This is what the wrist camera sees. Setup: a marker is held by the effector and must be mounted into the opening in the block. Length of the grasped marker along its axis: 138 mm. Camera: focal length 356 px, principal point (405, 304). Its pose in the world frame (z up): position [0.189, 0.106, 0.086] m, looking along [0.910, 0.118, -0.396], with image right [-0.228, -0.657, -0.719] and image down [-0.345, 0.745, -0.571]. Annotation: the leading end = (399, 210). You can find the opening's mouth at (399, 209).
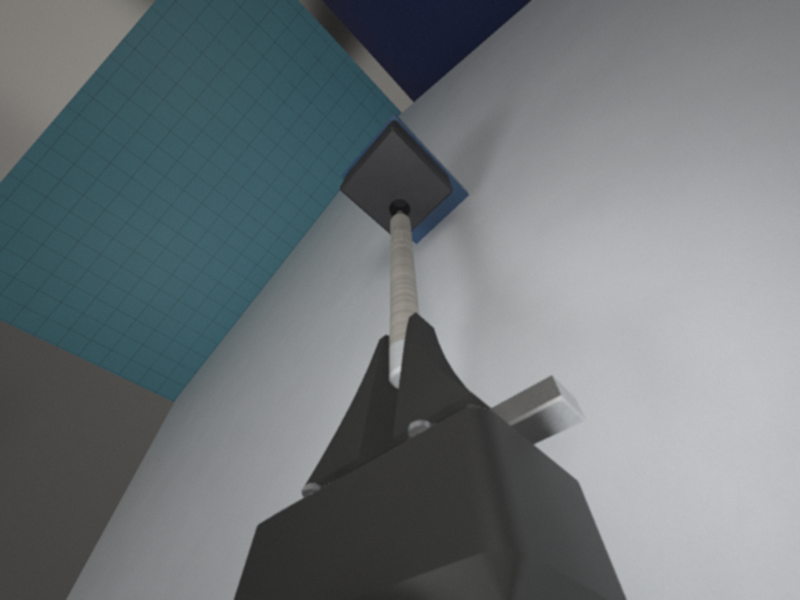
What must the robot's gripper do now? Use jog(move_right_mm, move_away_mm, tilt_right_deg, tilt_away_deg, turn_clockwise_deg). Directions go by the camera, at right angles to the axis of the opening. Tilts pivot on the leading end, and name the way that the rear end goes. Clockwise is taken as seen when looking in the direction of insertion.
jog(0.0, 0.1, -2, -2, 0)
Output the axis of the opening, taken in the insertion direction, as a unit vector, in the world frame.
[0.94, -0.33, 0.00]
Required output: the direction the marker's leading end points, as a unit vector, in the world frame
[0.94, -0.33, 0.04]
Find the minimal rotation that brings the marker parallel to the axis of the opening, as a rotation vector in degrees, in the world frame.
[1, 2, 0]
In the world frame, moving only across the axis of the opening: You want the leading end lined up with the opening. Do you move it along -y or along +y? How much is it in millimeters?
+y, 0.1 mm
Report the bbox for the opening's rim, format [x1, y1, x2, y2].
[389, 199, 409, 219]
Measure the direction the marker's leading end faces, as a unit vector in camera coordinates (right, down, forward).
[-0.03, -0.60, 0.80]
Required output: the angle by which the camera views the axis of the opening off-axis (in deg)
20 deg
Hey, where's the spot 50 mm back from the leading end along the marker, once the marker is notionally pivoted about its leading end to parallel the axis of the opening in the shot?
(398, 245)
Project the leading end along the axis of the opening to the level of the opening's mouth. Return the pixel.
(399, 209)
